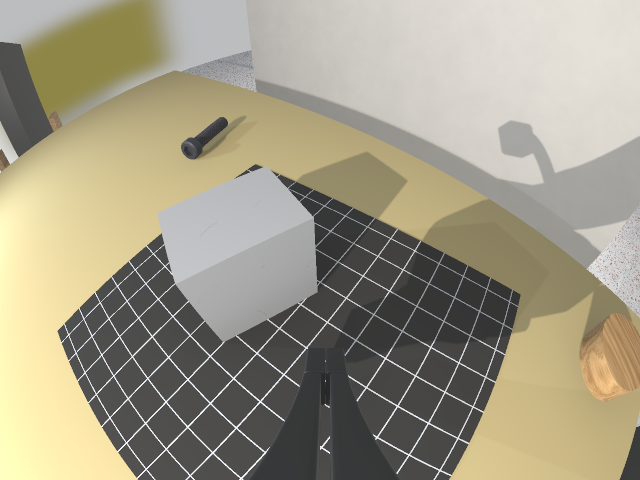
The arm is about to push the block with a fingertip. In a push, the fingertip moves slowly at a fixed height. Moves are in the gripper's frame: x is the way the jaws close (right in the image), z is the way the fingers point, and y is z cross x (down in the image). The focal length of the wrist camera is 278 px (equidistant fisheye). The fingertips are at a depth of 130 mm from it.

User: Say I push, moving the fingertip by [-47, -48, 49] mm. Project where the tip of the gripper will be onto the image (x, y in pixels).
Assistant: [252, 256]

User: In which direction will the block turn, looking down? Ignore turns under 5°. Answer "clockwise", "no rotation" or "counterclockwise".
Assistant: counterclockwise
